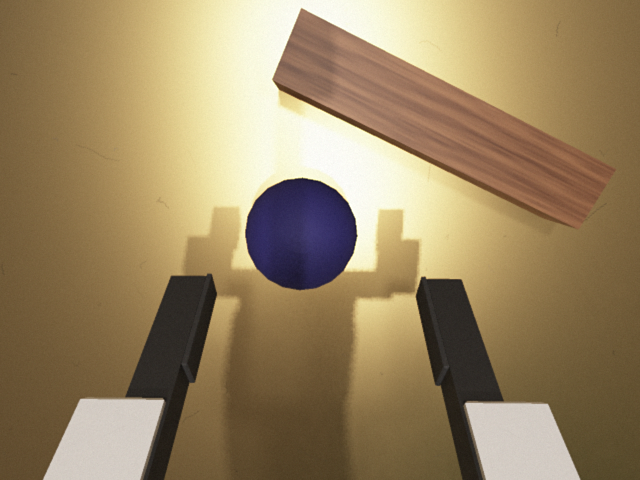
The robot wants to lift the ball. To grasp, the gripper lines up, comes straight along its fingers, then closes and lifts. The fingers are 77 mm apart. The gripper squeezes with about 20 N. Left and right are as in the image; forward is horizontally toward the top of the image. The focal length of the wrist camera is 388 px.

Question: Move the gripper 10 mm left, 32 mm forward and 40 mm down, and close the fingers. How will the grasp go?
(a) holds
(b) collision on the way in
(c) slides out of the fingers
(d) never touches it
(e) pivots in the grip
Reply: c

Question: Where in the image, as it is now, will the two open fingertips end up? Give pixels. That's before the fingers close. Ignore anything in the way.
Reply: (211, 189) and (378, 191)

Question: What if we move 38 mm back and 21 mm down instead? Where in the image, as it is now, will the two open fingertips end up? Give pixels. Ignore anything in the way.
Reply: (232, 347) and (401, 349)

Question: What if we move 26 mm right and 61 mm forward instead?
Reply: (279, 114) and (503, 117)

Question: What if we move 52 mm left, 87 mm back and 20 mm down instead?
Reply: (128, 440) and (288, 441)

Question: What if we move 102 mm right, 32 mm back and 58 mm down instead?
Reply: (434, 304) and (575, 305)

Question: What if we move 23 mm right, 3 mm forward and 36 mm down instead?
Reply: (283, 251) and (448, 253)

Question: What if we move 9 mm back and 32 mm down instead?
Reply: (234, 279) and (399, 281)

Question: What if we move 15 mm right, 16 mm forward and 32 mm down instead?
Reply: (263, 224) and (435, 227)

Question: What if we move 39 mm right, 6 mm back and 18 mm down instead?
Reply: (316, 282) and (496, 284)
